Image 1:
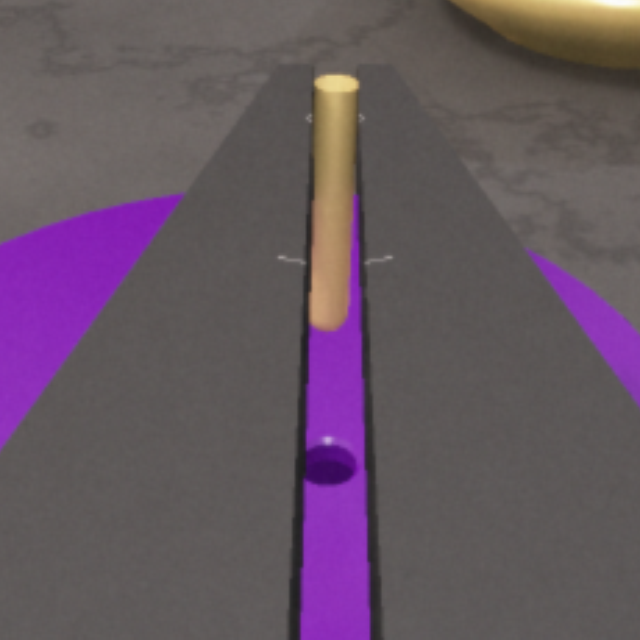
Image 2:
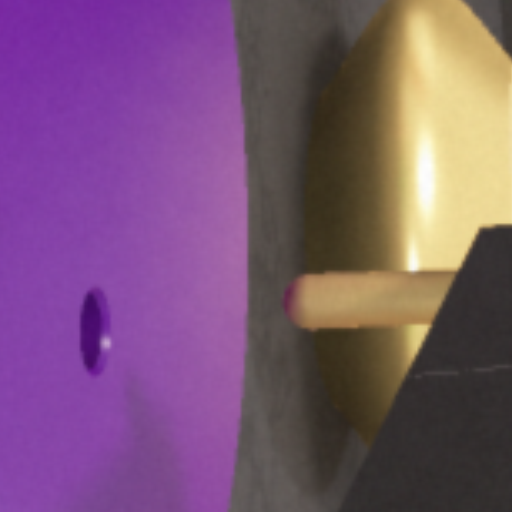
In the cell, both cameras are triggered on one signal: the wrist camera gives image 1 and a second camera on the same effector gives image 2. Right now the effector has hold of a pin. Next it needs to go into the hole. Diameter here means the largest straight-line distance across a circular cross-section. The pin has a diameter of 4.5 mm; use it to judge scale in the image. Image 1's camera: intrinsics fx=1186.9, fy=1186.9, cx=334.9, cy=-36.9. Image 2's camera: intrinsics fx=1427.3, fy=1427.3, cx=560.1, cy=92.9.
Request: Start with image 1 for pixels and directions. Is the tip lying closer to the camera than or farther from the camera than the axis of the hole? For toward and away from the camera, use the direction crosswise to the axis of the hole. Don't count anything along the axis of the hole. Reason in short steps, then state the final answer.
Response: Image 1: tip at [326, 327], hole at [327, 460]
Image 2: tip at [283, 302], hole at [95, 331]
Let g be the gap along the axis, d the offset away from image 1's camera, and s the offset to the right in image 1
s ≈ -0.1 mm
In image 1 it looks 13.0 mm out along the axis: 0.74 g + 0.67 d = 13.0
In image 2 it looks 14.8 mm out along the axis: 0.94 g + 0.29 d + 0.16 s = 14.8
Solving: g = 14.8 mm, d = 3.0 mm
Answer: Farther
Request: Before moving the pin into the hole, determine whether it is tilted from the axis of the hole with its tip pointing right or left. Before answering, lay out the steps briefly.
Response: Tip at [326, 327]
20 mm back along its center line: [333, 156]
If it were straight, that would be at [325, 161]
The difference has a component of 8.0 px right
At about 9.89 px/mm, that's 8.0 / 9.89 = 0.8 mm
Its rear end leans asin(0.8 / 20) = 2° that way, so its tip points left
Answer: Left
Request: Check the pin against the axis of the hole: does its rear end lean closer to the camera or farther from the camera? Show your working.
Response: If it were straight, the pin would be seen about 53° from end-on
It's seen about 56° from end-on
Its rear end leans 56 - 53 = 3° farther from the camera, so its tip points closer to the camera
Answer: Farther
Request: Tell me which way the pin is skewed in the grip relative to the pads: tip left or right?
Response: Left
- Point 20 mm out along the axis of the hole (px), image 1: [327, 304]
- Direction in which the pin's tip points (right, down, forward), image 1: [-0.04, 0.96, 0.28]
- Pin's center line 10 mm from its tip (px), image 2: [404, 297]
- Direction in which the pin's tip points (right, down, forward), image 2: [-1.00, 0.03, -0.05]
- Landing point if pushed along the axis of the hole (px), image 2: [106, 311]
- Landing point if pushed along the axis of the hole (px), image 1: [326, 440]
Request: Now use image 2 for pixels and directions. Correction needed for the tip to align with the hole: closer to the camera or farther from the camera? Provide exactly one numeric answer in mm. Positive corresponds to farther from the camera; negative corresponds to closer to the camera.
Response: -2.7
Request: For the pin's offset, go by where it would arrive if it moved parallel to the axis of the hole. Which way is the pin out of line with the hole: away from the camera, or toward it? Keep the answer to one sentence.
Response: It is out of line away from the camera.
